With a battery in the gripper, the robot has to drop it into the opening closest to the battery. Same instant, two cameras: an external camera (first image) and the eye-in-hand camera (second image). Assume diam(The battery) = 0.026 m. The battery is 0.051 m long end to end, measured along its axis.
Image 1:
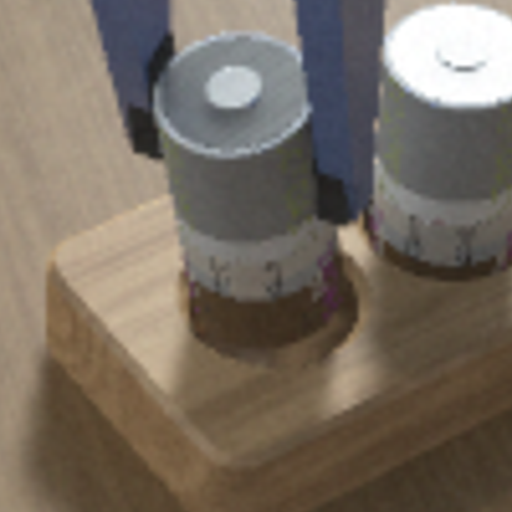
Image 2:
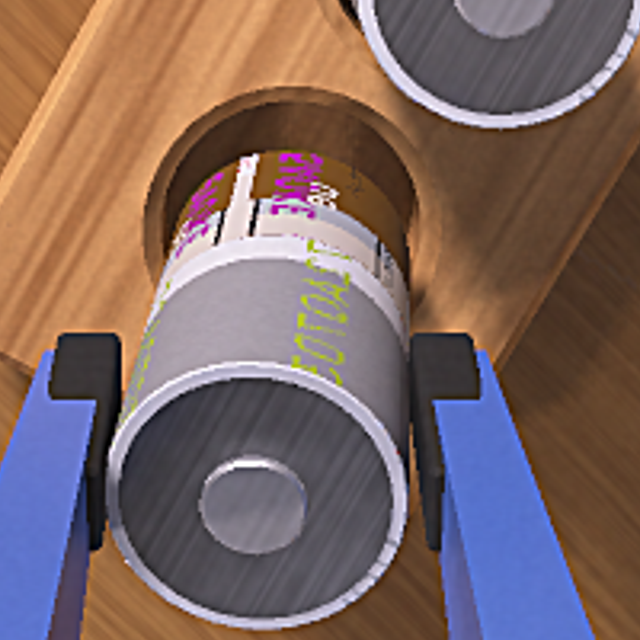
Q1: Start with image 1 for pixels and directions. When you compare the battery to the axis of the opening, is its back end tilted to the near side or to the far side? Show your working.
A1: If it were straight, the battery would be seen about 44° from end-on
It's seen about 38° from end-on
Its back end leans 44 - 38 = 6° to the near side, so its tip points to the far side
So: Near side
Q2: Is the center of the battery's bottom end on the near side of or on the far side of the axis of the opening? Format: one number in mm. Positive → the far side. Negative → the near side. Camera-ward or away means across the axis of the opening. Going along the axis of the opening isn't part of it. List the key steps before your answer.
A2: Image 1: tip at [267, 288], opening at [273, 295]
Image 2: tip at [290, 261], opening at [291, 233]
Let g be the gap along the axis, d the offset away from image 1's camera, and s the offset to the right in image 1
s ≈ -1.1 mm
In image 1 it looks 1.2 mm out along the axis: 0.69 g + 0.72 d = 1.2
In image 2 it looks 3.1 mm out along the axis: 0.25 g - 0.92 d - 0.3 s = 3.1
Solving: g = 3.8 mm, d = -2.0 mm
So: -2.0
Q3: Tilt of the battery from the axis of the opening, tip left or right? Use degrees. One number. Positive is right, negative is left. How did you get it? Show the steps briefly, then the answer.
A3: Tip at [267, 288]
50 mm back along its center line: [234, 92]
If it were straight, that would be at [278, 67]
The difference has a component of 42.9 px left
At about 6.33 px/mm, that's 42.9 / 6.33 = 6.8 mm
Its back end leans asin(6.8 / 50) = 8° that way, so its tip points right
So: +8
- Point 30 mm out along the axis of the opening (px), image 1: [280, 167]
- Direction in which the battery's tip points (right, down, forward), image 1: [0.15, 0.70, 0.70]
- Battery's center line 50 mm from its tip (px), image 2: [254, 501]
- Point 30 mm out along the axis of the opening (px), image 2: [298, 310]
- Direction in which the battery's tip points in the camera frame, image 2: [0.07, -0.35, 0.93]
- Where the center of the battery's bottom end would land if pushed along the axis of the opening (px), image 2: [289, 252]
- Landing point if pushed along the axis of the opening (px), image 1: [266, 303]
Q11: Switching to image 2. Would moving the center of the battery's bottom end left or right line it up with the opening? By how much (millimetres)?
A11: Right, 0.2 mm
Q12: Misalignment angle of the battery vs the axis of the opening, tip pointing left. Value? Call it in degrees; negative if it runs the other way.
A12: -5
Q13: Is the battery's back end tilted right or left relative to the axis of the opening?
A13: Left
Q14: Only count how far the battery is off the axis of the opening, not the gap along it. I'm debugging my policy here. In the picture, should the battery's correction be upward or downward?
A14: Upward
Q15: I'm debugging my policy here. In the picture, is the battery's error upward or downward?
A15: Downward
